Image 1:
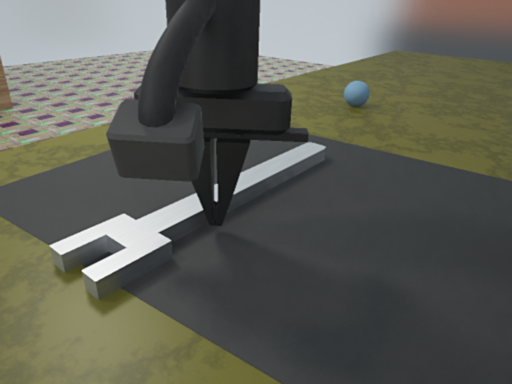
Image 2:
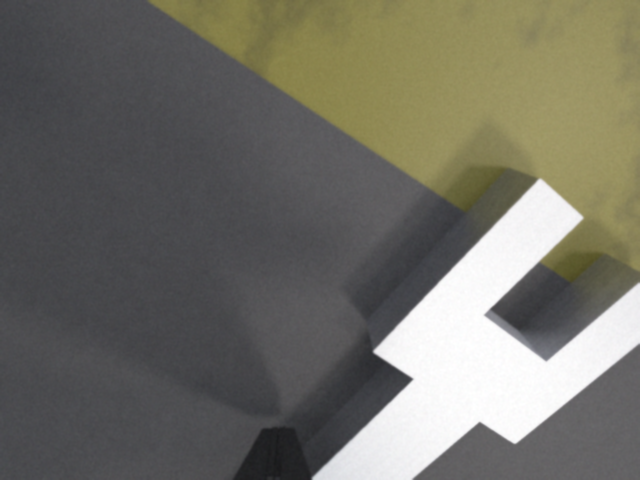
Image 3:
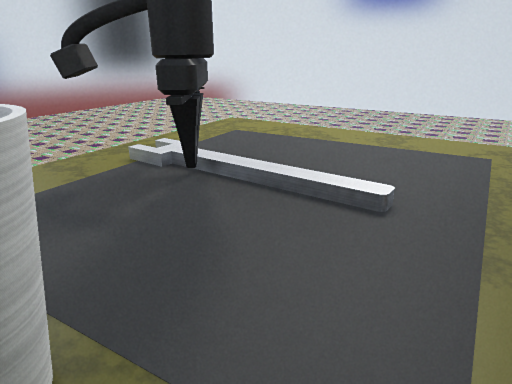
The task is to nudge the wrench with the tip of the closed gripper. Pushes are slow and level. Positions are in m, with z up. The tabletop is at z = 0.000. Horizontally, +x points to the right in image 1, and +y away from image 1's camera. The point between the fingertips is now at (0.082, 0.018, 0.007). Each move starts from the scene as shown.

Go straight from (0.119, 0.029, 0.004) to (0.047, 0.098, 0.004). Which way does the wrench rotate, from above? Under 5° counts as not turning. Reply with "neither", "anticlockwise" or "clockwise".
anticlockwise

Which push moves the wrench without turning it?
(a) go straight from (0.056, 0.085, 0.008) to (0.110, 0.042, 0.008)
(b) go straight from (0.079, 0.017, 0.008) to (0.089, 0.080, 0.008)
(b)

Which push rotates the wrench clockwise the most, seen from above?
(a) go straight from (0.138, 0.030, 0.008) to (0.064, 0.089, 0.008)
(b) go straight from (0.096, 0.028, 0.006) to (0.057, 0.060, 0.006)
(b)

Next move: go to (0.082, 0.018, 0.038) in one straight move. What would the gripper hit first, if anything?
Nothing
